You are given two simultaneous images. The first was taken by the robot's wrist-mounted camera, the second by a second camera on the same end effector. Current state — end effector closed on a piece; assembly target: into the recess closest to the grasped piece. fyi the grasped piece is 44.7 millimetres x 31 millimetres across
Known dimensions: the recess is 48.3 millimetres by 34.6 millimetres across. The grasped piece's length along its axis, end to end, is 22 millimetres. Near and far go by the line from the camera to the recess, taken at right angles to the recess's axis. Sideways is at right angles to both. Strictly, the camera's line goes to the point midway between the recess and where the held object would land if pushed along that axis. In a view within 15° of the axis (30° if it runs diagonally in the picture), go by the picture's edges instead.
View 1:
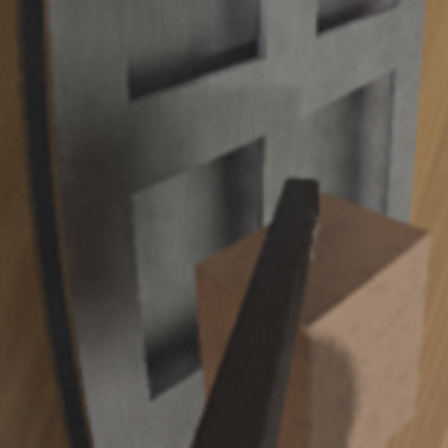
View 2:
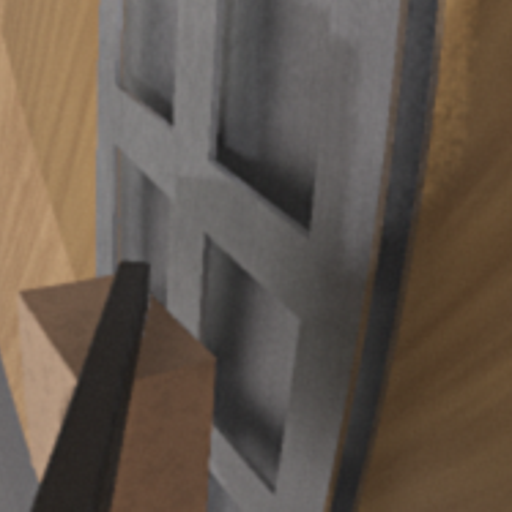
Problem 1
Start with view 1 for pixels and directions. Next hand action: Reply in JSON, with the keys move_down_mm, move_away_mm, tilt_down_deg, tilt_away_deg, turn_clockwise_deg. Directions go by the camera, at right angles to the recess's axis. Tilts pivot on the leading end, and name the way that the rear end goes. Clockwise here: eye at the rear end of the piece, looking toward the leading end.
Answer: {"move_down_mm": -4.6, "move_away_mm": 3.4, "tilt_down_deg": -3, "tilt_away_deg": 2, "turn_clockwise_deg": 2}
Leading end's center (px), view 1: [265, 326]
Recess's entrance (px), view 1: [206, 271]
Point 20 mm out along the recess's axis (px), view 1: [292, 312]
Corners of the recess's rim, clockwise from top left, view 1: [132, 195], [264, 135], [264, 325], [150, 401]
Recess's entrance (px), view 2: [239, 367]
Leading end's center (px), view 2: [166, 405]
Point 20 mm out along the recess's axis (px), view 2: [145, 392]
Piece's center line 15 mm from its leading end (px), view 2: [90, 425]
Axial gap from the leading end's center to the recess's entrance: 18.3 mm
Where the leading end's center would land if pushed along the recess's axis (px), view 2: [254, 380]
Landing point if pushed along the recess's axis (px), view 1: [186, 286]
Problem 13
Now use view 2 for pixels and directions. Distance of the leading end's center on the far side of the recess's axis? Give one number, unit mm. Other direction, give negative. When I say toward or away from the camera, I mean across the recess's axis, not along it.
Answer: -4.6
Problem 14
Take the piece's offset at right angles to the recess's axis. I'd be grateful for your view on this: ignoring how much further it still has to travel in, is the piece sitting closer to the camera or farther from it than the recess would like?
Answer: closer
